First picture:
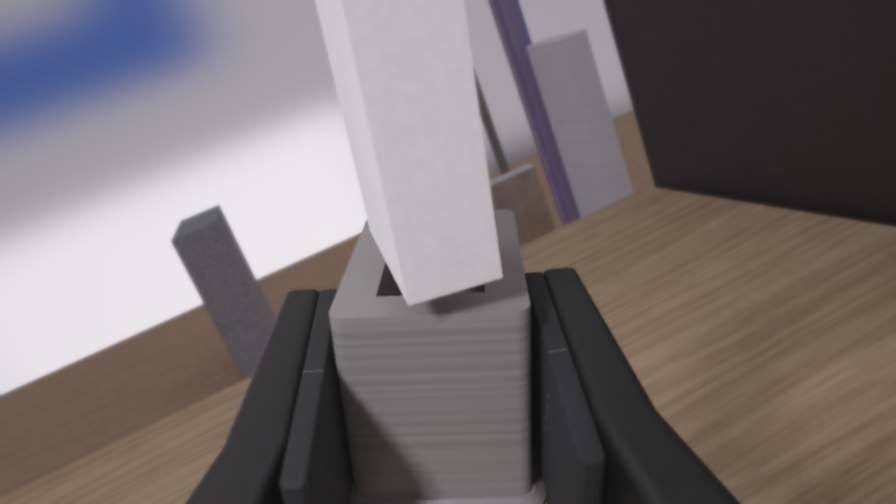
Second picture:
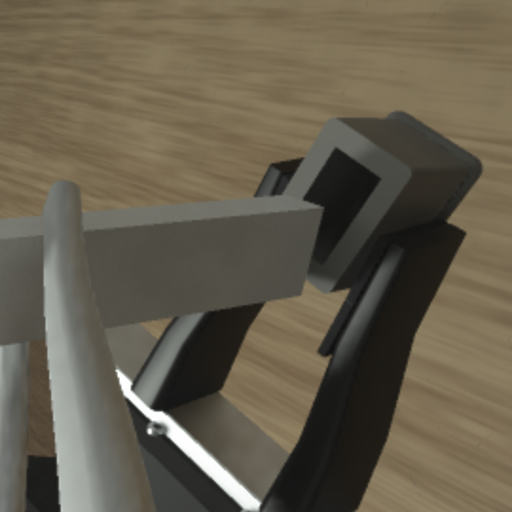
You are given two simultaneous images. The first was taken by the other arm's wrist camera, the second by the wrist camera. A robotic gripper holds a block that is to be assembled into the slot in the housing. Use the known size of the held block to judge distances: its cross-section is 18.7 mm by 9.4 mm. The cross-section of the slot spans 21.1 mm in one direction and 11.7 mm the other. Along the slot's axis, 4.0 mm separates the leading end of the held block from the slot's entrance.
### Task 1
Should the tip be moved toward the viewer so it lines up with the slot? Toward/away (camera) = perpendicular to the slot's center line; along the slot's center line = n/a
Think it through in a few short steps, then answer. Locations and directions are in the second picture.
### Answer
The second picture: tip at (295, 245), slot at (328, 207)
The first picture: tip at (429, 254), slot at (434, 254)
Let g be the gap along the axis, d the offset away from the second picture's camera, and s the offset downward in the second picture
s ≈ 6.9 mm
In the second picture it looks 6.8 mm out along the axis: 0.51 g + 0.86 d - 0.03 s = 6.8
In the first picture it looks 0.1 mm out along the axis: 0.92 g - 0.24 d - 0.32 s = 0.1
Solving: g = 4.0 mm, d = 5.8 mm
Final answer: yes
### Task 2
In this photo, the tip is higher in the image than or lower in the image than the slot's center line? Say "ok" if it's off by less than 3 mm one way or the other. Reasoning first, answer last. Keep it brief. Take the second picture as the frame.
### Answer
Tip at (295, 245), slot at (328, 207)
Gap along the axis ≈ 4.0 mm
Pushed straight in, it lands at (305, 243)
Its miss has a component of 33.5 px toward the bottom of the picture
Scale that way ≈ 4.89 px/mm
Offset = 33.5 / 4.89 = 6.9 mm
Final answer: lower
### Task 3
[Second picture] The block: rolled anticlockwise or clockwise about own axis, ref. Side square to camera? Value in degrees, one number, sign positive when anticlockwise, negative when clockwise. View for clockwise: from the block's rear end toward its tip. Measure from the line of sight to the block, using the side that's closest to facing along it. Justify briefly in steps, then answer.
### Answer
Across its tip, its midline runs from (284, 287) to (306, 200)
Square to the camera, that would run from (299, 290) to (290, 199)
So it's rolled about 24° clockwise
Final answer: -24
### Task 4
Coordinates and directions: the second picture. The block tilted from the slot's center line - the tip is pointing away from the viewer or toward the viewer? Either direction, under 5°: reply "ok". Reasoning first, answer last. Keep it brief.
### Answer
Tip at (295, 245)
50 mm back along its center line: (105, 269)
If it were straight, that would be at (129, 268)
The difference has a component of 25.8 px away from the viewer
At about 4.23 px/mm, that's 25.8 / 4.23 = 6.1 mm
Its rear end leans asin(6.1 / 50) = 7° that way, so its tip points toward the viewer
Final answer: toward
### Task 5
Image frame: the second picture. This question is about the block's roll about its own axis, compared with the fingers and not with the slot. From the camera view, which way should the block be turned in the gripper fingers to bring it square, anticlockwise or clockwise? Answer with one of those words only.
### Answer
clockwise
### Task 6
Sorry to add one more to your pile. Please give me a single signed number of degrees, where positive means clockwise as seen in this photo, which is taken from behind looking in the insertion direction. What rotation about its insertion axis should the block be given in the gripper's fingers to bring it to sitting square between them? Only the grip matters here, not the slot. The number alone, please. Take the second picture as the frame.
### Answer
19
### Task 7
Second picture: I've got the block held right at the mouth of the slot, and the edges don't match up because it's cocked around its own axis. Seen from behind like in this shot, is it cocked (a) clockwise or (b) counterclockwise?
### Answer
b
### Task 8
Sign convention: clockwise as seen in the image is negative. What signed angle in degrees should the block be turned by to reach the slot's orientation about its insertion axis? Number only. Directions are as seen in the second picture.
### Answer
-19
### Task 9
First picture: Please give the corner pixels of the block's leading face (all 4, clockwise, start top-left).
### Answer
(370, 233), (446, 212), (503, 280), (409, 308)
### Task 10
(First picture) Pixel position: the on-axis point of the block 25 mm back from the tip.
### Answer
(382, 10)
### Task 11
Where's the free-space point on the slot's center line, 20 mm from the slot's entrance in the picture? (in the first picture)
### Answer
(422, 87)
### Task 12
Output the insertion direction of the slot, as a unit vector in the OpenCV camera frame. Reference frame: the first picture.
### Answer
[0.07, 0.92, 0.39]
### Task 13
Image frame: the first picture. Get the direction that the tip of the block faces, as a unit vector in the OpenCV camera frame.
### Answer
[0.16, 0.87, 0.46]
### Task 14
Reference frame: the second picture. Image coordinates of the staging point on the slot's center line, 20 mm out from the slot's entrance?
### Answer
(270, 212)
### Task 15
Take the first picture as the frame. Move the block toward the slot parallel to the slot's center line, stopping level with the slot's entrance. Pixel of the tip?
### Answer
(432, 287)
